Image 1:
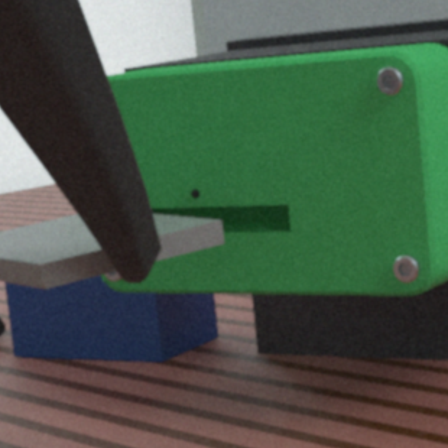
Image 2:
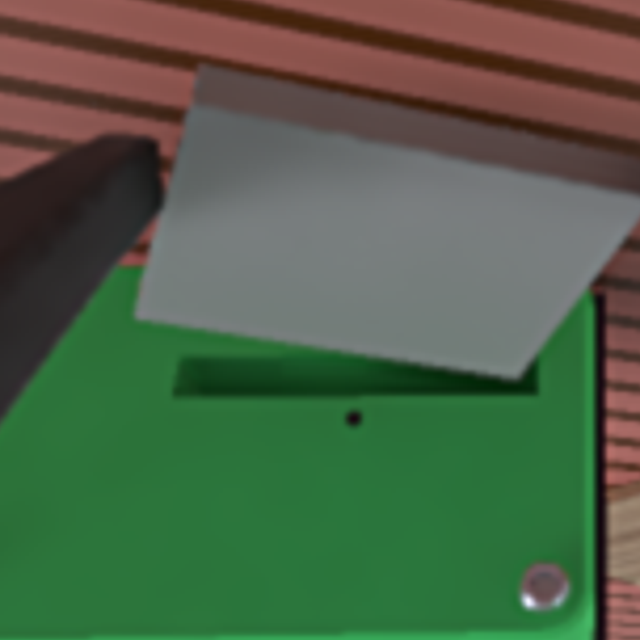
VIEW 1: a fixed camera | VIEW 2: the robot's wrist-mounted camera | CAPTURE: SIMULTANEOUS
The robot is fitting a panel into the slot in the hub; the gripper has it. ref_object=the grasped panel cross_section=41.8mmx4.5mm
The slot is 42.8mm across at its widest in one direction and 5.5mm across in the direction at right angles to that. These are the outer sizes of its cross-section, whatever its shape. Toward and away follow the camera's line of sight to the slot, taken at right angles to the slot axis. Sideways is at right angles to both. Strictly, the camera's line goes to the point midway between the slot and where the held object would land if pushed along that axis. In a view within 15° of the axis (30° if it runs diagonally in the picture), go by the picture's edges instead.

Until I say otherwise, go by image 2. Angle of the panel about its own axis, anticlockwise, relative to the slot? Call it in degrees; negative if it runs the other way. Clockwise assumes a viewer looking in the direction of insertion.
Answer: 0
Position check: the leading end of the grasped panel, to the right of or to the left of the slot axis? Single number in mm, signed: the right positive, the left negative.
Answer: -0.9
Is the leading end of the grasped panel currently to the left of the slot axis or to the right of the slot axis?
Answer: Left
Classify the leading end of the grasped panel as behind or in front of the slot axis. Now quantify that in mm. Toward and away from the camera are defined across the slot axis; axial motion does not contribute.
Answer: 1.3 mm in front
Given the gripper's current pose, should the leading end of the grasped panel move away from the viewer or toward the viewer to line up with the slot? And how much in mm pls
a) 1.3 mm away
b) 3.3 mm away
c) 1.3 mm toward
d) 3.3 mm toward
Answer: a
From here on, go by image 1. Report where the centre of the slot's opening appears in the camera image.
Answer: [198, 220]
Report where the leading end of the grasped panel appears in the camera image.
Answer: [159, 225]
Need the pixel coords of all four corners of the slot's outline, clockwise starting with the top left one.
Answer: [113, 209], [288, 204], [291, 231], [116, 234]
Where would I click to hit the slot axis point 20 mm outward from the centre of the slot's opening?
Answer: [144, 237]
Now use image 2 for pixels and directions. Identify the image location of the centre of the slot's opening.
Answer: [358, 375]
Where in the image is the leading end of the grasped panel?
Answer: [335, 331]
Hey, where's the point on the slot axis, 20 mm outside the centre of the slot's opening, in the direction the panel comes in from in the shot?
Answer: [333, 298]
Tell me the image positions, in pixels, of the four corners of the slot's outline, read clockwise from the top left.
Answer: [179, 355], [538, 352], [538, 395], [171, 398]
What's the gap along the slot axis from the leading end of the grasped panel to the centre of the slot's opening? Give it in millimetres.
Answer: 14.9 mm
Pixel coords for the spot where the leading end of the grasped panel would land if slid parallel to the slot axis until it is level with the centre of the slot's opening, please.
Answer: [353, 387]
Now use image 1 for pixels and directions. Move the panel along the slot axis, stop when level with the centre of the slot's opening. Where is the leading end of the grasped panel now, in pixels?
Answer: [199, 212]
